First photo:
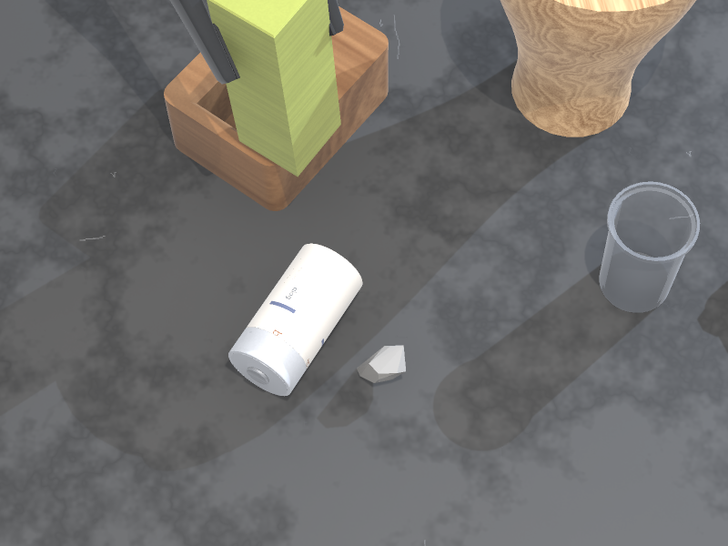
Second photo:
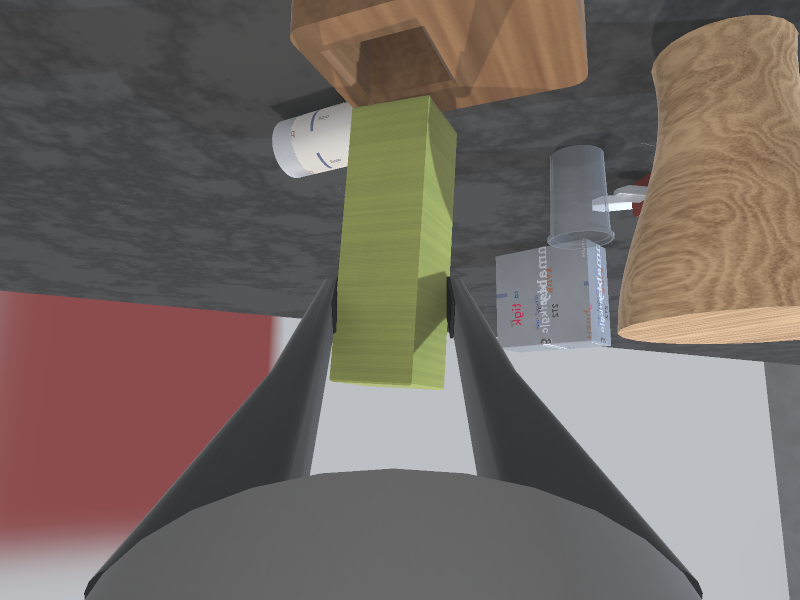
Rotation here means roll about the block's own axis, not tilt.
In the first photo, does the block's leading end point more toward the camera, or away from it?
away
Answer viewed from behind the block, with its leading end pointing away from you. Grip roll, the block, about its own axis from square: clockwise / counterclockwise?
counterclockwise
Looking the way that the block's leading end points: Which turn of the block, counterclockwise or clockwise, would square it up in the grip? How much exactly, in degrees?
clockwise, 25 degrees
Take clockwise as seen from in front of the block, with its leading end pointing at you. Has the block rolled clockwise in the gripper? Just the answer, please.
yes
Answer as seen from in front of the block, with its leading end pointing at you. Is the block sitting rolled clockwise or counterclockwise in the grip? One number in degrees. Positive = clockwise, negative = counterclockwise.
+25
